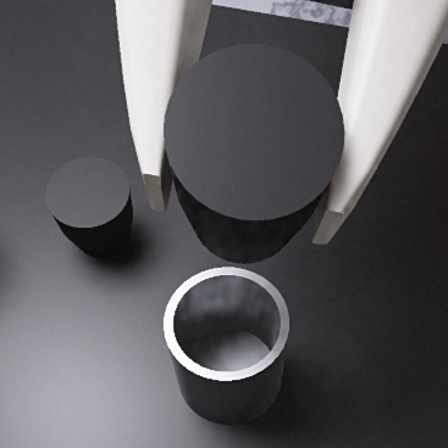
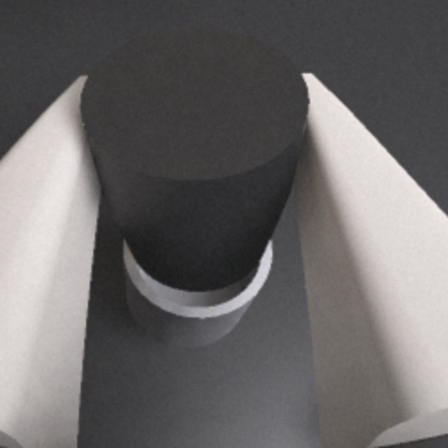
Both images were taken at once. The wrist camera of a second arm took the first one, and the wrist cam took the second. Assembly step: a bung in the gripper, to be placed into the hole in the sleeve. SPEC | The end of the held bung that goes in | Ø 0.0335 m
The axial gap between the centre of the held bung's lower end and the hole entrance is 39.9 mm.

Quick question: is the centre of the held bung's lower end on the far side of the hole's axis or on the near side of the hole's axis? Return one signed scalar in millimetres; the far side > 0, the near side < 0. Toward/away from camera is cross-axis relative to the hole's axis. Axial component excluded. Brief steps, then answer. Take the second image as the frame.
The second image: leading end at [198, 233], hole at [198, 247]
The first image: leading end at [244, 211], hole at [226, 322]
Let g be the gap along the axis, d the offset away from the second image's camera, and s the offset to the right in the second image
s ≈ -0.9 mm
In the second image it looks 2.8 mm out along the axis: 0.35 g + 0.94 d + 0.01 s = 2.8
In the first image it looks 27.7 mm out along the axis: 0.46 g - 0.79 d + 0.39 s = 27.7
Solving: g = 40.3 mm, d = -12.0 mm
Answer: -12.0

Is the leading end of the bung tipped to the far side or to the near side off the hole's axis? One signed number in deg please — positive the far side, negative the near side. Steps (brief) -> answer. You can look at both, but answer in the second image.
If it were straight, the bung would be seen about 22° from end-on
It's seen about 35° from end-on
Its tail end leans 35 - 22 = 13° to the far side, so its leading end points to the near side
Answer: -13

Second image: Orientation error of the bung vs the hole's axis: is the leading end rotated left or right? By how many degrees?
right, 8 deg
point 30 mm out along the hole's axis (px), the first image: [223, 269]
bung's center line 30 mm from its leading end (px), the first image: [251, 151]
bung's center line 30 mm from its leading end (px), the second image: [195, 128]
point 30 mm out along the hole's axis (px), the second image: [210, 202]
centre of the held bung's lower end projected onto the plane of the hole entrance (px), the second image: [184, 287]
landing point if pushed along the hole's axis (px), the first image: [244, 291]
